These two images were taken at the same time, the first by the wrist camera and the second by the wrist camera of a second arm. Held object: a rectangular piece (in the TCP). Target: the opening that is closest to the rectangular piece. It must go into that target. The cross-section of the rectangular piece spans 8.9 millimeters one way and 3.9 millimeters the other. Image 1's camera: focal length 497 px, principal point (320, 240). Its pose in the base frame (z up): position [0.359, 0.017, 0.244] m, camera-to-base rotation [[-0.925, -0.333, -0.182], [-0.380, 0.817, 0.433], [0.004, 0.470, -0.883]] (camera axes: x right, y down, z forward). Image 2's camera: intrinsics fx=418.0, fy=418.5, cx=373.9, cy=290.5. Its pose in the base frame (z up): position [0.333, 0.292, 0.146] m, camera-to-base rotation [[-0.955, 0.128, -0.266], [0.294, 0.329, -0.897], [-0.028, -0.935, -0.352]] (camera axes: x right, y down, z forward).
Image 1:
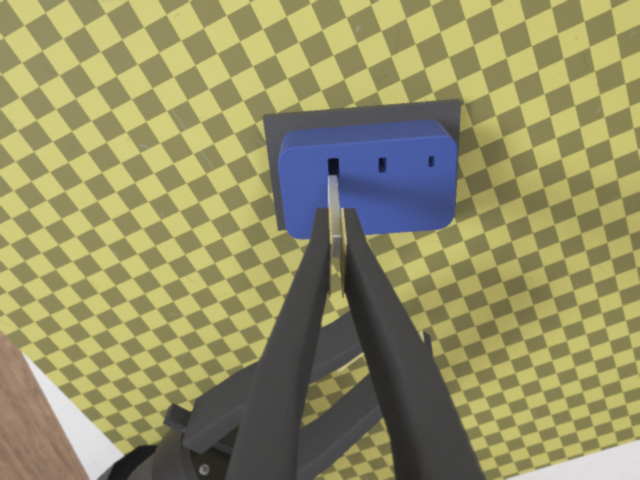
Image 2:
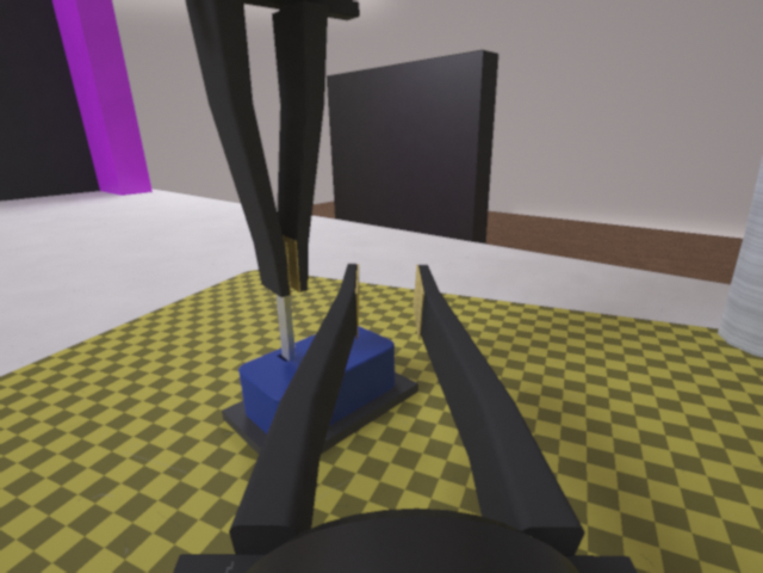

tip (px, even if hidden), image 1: (332, 184)
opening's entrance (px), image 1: (333, 168)
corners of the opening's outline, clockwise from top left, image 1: (327, 158), (338, 157), (340, 179), (328, 180)
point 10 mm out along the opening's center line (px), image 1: (334, 176)
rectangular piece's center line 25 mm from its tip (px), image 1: (334, 209)
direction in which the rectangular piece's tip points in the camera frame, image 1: [0.00, -0.50, 0.86]
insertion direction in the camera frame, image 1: [0.00, -0.47, 0.88]
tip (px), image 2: (289, 357)
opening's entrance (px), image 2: (285, 357)
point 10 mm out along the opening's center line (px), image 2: (283, 340)
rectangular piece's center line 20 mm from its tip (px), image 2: (285, 323)
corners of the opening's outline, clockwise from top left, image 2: (275, 355), (283, 352), (294, 358), (286, 362)
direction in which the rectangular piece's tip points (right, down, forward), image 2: [0.00, 0.93, 0.38]
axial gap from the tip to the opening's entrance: 2.7 mm
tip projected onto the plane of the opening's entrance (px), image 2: (289, 362)
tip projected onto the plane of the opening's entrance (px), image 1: (332, 182)

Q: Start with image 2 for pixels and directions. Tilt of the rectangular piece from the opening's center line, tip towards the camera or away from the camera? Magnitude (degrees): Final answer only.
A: 2 degrees away

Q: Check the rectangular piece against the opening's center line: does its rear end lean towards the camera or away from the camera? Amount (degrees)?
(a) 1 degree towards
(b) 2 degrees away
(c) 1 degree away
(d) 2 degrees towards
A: d

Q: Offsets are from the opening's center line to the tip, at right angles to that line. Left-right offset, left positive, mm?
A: -2.1 mm

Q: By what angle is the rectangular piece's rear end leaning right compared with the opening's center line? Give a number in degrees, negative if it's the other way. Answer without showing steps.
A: 1

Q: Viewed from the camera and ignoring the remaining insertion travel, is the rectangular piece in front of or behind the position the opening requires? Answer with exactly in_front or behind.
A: in_front

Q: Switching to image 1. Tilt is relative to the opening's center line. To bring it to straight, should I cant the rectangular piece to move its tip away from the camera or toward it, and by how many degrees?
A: Tip away from the camera, 2°

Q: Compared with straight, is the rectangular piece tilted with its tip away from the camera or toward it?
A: It's tilted with its tip toward the camera.
